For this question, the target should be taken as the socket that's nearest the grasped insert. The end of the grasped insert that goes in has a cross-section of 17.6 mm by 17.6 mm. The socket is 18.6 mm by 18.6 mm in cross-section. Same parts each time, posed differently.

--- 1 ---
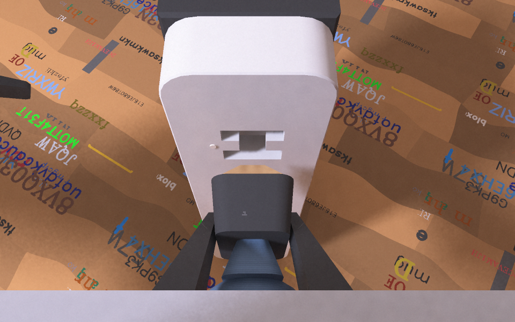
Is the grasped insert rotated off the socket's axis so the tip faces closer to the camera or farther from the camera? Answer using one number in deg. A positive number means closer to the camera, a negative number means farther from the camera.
0
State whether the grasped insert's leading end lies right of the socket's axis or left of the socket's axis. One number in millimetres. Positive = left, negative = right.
0.0
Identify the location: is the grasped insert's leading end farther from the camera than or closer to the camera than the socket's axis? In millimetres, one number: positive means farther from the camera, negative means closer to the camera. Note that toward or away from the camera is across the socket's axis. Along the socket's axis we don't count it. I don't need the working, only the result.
0.0
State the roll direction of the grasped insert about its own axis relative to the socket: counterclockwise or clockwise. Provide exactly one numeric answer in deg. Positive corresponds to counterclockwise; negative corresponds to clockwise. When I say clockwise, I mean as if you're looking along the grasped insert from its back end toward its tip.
0
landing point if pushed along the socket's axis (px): (252,145)

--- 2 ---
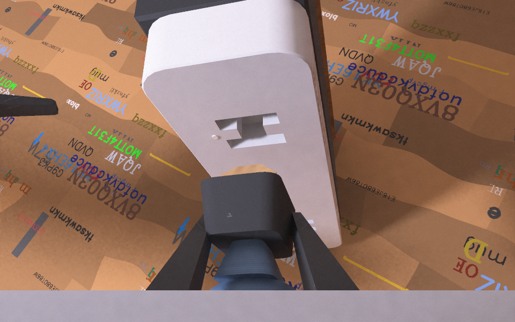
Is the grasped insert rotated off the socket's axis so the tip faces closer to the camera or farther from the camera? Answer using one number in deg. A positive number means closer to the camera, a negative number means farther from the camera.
0
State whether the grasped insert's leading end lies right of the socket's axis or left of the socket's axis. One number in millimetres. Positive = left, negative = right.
0.2
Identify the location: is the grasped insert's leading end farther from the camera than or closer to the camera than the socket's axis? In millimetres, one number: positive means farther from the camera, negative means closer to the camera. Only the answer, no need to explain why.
0.0
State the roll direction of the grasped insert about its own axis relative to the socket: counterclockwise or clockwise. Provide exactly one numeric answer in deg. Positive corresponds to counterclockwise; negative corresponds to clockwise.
0
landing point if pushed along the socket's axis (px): (251,132)

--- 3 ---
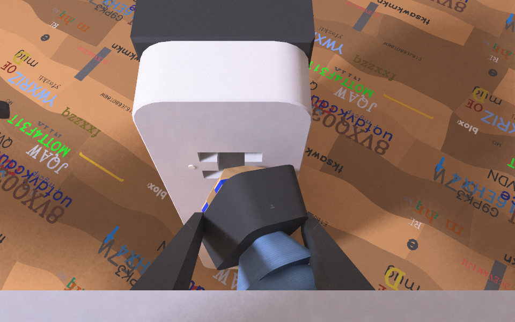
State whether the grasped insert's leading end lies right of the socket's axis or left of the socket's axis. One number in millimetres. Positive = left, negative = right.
0.0
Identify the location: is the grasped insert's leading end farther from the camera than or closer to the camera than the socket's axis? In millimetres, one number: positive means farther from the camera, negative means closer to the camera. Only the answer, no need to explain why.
-2.5
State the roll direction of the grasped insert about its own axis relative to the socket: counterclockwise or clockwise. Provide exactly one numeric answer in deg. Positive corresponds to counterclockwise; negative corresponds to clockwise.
-23
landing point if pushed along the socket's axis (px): (231,162)

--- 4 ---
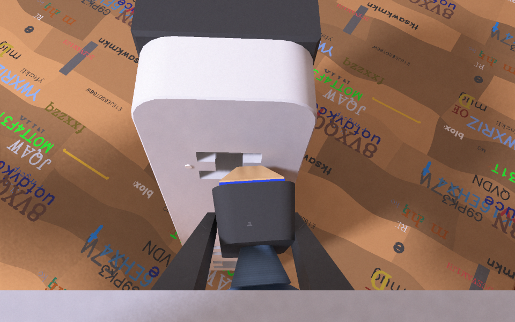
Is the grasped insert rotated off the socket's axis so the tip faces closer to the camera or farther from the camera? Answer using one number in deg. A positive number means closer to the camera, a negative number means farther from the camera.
7
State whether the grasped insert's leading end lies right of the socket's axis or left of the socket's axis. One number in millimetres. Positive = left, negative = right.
-5.8
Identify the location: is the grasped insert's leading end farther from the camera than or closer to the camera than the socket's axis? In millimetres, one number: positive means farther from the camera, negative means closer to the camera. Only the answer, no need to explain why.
-1.7
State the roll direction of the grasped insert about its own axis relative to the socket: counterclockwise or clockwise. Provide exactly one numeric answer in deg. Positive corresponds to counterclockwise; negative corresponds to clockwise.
0
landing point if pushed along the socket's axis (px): (248,164)

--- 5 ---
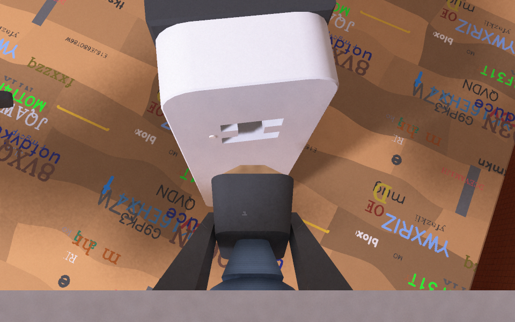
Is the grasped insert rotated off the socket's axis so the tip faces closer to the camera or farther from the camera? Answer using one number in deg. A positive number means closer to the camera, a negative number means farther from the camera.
-12
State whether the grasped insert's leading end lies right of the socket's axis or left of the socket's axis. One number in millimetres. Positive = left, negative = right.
1.2
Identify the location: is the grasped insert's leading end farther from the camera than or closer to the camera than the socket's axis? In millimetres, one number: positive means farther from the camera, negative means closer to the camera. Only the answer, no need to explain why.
-2.8
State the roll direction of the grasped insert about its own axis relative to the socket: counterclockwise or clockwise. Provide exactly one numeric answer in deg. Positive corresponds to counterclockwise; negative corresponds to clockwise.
2
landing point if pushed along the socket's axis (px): (247,129)

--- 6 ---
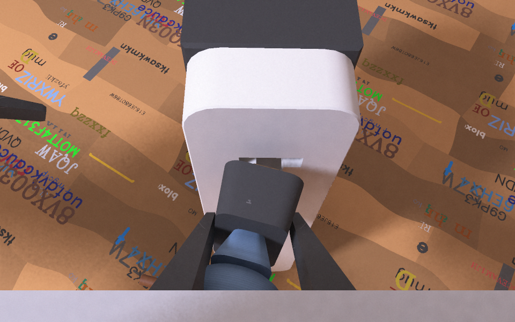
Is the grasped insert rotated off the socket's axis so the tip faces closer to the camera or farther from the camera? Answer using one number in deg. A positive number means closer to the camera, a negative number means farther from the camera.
-8
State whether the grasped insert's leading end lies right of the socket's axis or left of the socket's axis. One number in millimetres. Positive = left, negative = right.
1.3
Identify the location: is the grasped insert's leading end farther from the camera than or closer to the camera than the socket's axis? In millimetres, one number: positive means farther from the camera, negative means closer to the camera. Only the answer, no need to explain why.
-2.1
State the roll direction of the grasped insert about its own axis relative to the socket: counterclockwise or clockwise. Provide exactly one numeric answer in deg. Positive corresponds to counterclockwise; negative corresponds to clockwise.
-4
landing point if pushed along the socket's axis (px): (265,168)

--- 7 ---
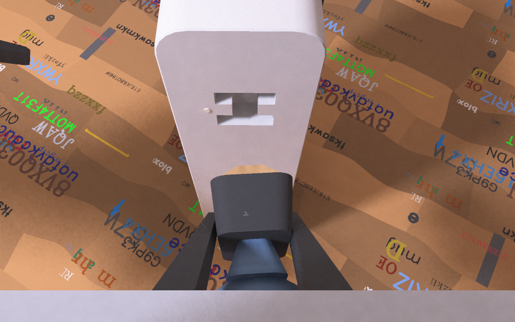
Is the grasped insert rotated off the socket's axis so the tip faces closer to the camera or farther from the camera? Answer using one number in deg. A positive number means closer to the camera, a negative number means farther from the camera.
0
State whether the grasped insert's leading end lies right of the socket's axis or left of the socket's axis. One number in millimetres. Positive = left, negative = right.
-1.6
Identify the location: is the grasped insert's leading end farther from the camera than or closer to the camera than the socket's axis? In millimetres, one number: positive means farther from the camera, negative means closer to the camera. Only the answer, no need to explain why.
1.1
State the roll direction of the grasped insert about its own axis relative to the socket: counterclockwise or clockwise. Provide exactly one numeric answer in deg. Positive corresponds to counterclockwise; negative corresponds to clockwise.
0
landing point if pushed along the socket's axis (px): (250,111)

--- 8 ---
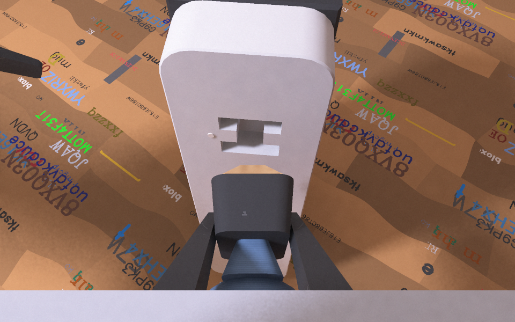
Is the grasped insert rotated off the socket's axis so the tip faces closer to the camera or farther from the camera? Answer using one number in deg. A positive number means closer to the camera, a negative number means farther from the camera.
5
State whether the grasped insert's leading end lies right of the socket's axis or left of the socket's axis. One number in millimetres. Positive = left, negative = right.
-1.9
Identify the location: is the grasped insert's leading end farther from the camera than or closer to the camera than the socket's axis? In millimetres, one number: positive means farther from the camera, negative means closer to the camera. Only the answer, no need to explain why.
1.5
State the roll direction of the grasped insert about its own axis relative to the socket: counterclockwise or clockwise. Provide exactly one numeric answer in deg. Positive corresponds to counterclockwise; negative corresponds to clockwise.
0
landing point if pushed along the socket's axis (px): (255,141)
